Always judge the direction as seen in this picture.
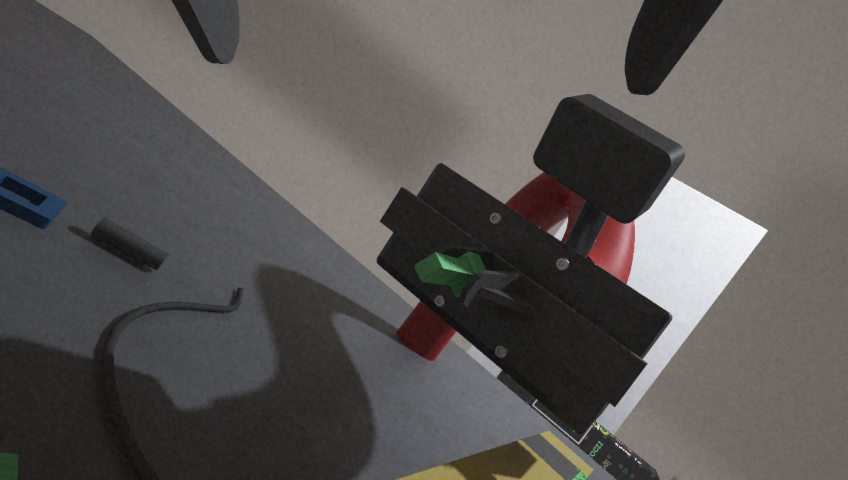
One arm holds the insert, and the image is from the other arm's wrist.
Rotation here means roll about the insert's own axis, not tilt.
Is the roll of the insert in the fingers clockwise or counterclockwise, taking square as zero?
clockwise
